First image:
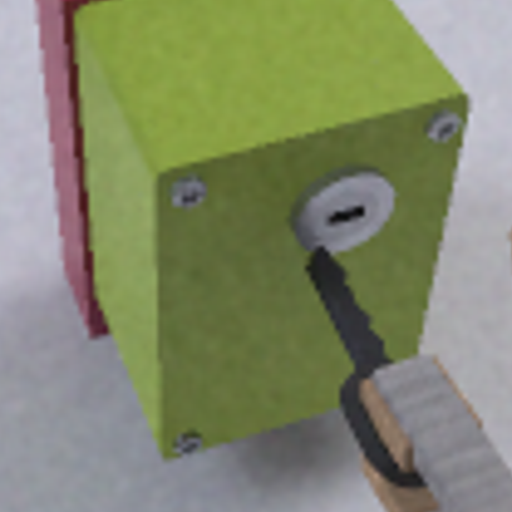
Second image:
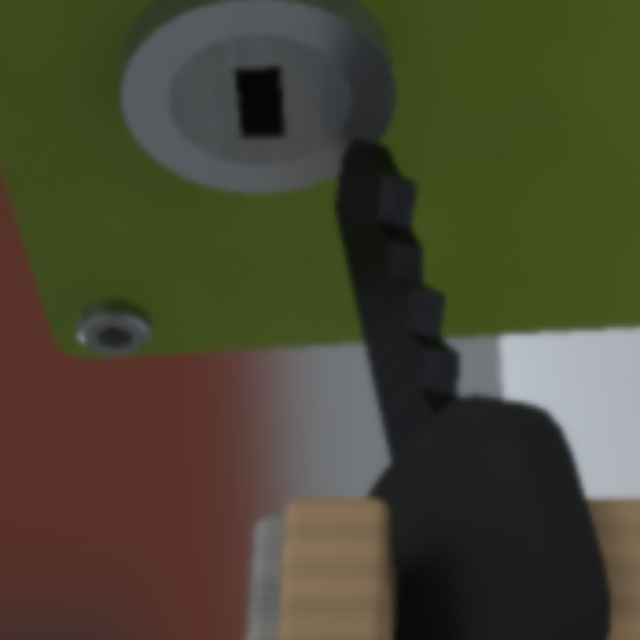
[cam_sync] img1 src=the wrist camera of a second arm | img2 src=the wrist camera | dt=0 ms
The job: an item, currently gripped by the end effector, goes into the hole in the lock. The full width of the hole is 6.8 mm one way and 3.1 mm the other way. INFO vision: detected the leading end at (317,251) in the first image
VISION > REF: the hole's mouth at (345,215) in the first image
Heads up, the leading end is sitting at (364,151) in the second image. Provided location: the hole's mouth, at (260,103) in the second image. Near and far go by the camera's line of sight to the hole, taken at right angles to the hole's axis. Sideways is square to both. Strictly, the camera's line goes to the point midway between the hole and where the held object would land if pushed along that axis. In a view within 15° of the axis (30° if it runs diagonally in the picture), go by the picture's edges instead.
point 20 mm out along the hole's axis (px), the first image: (398,301)
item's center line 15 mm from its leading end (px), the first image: (353,321)
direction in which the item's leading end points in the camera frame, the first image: [-0.33, -0.73, 0.60]
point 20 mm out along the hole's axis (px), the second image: (273,343)
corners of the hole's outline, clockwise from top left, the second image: (233,67), (280,66), (285,136), (241,138)
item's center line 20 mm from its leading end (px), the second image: (419,380)
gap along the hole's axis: 0 mm
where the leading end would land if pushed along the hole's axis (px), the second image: (364,147)
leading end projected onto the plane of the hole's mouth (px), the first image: (316,250)
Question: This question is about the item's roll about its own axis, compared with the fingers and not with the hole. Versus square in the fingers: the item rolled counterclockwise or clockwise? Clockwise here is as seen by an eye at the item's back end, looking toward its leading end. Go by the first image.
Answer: clockwise
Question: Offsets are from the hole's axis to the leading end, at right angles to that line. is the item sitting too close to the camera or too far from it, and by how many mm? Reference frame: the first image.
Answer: too far from the camera, 4 mm
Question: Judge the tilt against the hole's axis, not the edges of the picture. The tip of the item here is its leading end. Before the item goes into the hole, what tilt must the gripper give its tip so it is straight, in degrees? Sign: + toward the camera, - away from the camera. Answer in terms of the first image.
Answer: -6°
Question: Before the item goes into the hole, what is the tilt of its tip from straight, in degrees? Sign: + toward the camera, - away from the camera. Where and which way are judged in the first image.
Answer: +6°
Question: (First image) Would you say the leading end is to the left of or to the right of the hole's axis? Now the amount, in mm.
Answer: 7 mm left
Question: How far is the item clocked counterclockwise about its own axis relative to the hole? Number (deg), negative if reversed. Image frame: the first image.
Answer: -28
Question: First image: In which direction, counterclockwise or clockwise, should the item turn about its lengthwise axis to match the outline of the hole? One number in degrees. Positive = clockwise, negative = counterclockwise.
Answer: -28
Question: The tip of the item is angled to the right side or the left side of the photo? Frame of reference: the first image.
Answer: It is angled to the right side.
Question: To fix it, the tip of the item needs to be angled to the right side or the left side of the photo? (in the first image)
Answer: It needs to be angled to the left side.
